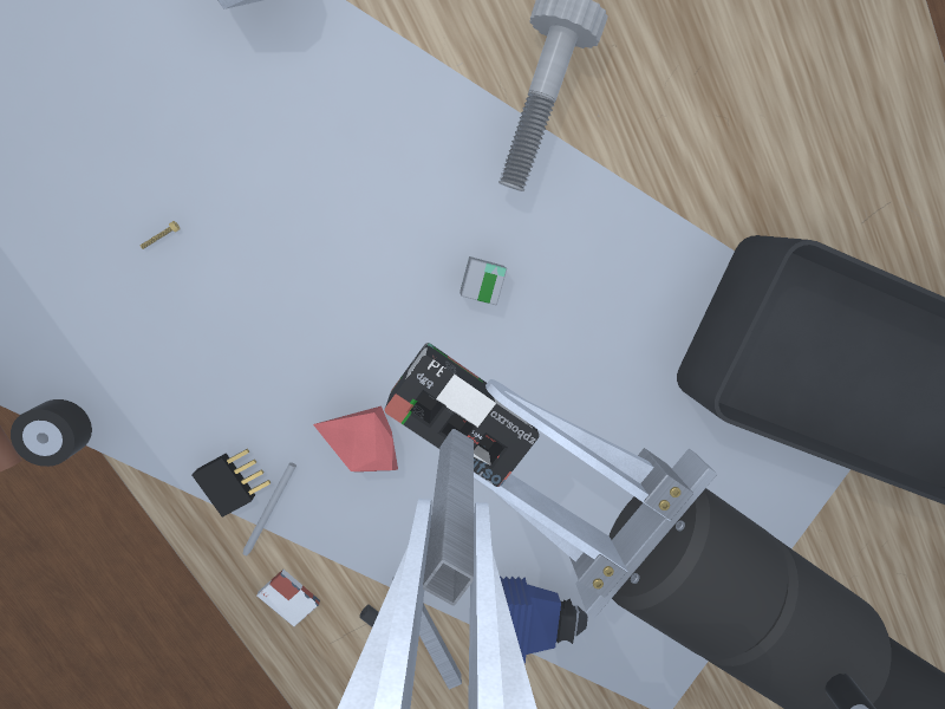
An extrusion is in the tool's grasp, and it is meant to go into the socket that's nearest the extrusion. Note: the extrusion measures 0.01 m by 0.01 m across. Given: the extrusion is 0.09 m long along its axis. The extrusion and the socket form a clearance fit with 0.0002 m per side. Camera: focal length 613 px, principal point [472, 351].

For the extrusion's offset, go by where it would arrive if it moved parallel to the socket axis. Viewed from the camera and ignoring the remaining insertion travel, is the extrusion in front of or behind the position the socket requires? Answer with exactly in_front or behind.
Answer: in_front

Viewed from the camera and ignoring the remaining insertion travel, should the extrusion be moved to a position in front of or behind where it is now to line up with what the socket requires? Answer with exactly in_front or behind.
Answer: behind

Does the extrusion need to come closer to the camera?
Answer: No.

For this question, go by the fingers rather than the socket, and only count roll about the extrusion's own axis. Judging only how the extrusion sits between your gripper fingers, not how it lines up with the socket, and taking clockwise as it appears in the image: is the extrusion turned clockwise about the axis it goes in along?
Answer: Yes

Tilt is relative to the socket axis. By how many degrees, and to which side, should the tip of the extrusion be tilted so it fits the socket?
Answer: 2° to the left

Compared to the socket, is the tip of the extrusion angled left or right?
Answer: Right.

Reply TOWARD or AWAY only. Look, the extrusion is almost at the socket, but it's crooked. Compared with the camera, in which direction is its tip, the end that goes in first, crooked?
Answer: TOWARD

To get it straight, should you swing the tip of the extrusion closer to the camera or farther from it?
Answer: farther
